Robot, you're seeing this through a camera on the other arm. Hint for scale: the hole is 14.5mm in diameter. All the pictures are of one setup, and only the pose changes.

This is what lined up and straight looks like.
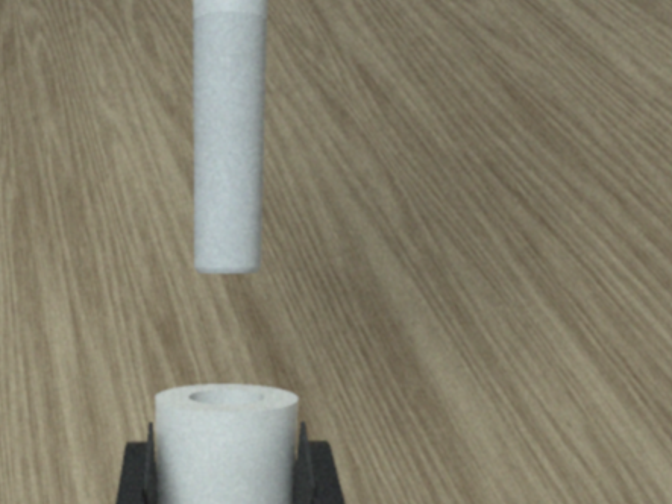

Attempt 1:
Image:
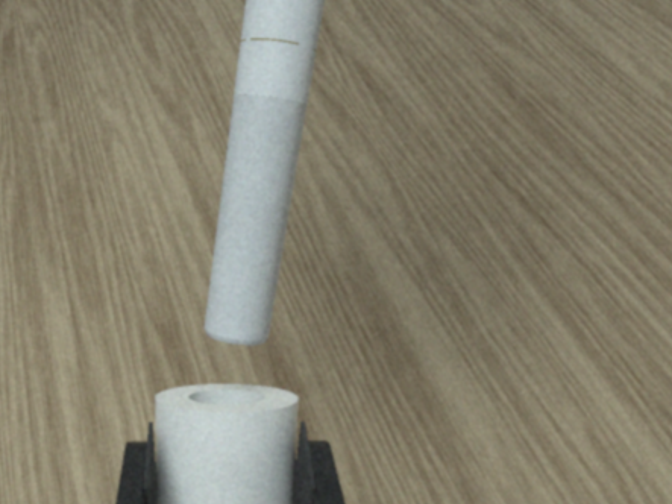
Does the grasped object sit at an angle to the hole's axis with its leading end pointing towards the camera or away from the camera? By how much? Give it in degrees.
away, 6°
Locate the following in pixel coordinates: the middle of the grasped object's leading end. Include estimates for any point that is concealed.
(235, 337)
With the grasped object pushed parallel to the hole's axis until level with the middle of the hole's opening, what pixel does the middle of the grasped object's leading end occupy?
(234, 396)
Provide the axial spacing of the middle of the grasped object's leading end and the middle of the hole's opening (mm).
11.2 mm

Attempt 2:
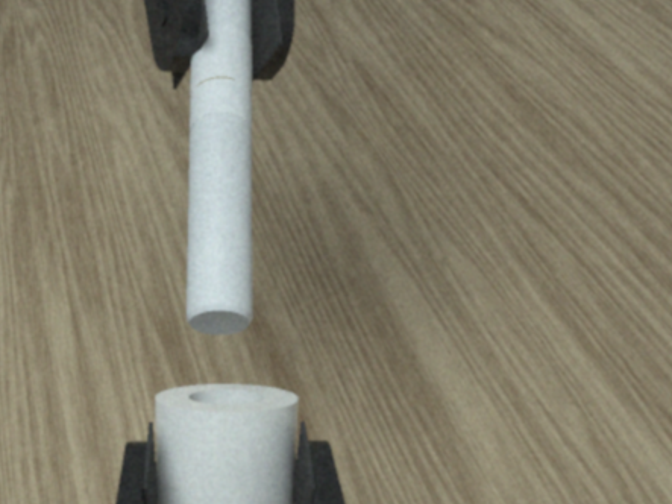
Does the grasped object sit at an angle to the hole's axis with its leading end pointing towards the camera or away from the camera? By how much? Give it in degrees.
towards, 29°
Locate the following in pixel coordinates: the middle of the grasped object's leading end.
(219, 323)
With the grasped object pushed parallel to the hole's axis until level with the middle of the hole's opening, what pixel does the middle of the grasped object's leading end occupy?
(218, 398)
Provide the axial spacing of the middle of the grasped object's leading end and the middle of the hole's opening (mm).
14.0 mm

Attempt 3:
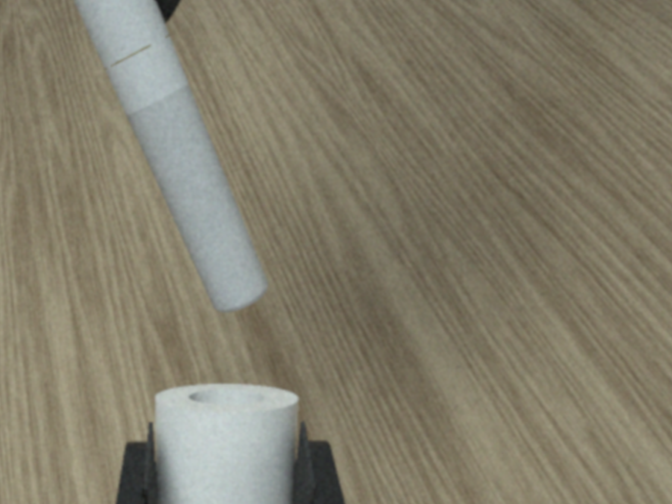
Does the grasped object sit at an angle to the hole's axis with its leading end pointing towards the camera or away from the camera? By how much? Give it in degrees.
away, 18°
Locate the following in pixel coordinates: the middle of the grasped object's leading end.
(241, 298)
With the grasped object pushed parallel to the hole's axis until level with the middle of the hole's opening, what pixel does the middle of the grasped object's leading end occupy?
(240, 383)
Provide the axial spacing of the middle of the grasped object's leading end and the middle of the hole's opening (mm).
17.5 mm

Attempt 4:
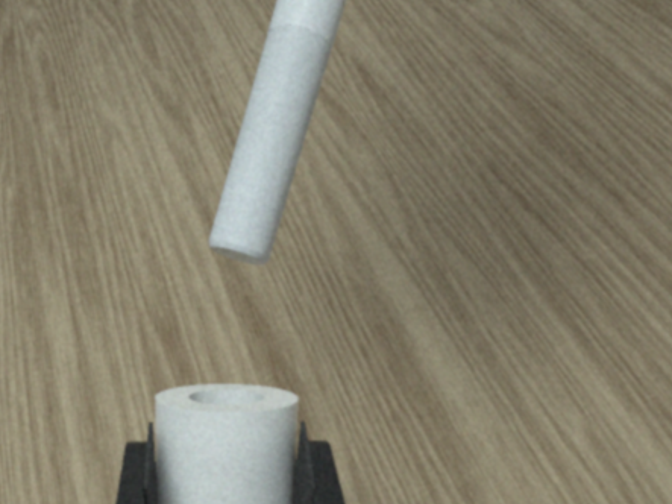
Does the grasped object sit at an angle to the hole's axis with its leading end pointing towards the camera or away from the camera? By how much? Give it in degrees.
towards, 9°
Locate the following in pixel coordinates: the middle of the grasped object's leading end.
(237, 256)
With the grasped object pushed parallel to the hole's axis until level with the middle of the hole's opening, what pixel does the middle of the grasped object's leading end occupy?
(235, 388)
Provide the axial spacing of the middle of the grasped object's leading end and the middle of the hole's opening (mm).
25.8 mm

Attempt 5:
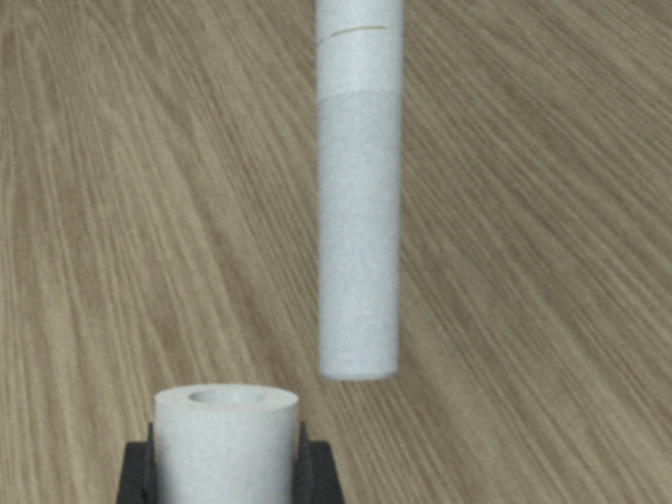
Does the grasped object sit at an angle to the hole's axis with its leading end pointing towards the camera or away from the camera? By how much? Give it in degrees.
towards, 5°
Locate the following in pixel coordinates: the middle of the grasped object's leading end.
(358, 376)
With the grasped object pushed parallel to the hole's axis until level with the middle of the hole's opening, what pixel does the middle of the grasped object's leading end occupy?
(355, 423)
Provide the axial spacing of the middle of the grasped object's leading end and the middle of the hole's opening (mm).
7.6 mm

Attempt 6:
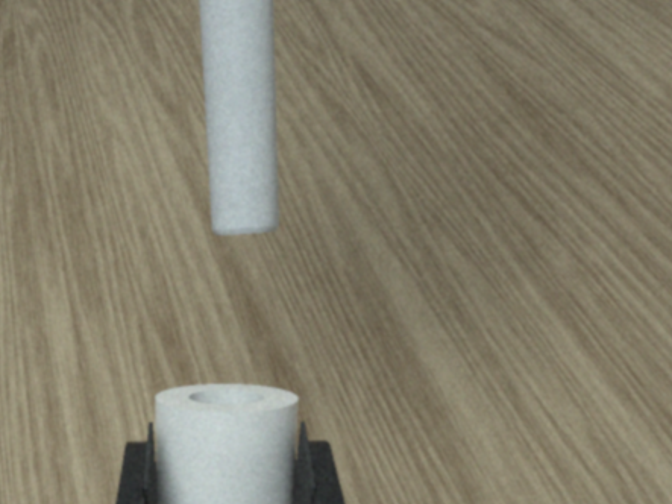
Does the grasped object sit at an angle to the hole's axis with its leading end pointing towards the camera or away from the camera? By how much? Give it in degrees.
away, 3°
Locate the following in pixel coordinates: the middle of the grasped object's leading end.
(245, 233)
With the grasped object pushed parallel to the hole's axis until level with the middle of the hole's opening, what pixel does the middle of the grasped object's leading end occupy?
(243, 395)
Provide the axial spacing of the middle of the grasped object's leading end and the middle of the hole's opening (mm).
29.7 mm

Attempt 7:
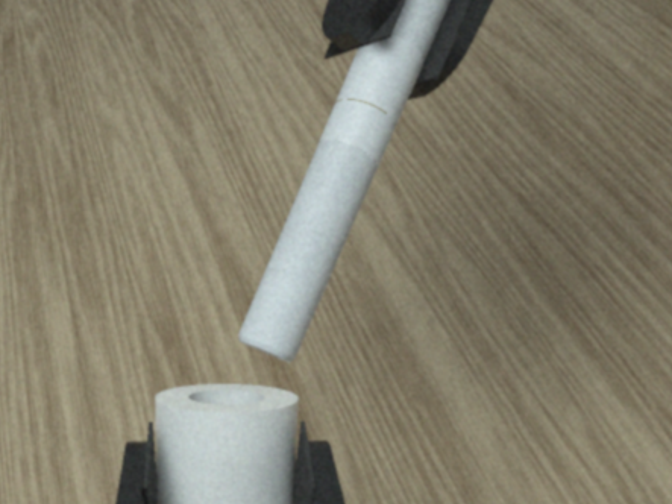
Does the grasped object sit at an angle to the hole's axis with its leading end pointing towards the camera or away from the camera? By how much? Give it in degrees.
towards, 10°
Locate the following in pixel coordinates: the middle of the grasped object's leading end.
(264, 351)
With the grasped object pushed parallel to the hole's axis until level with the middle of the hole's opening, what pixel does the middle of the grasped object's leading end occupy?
(263, 389)
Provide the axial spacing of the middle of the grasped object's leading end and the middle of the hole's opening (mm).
7.7 mm
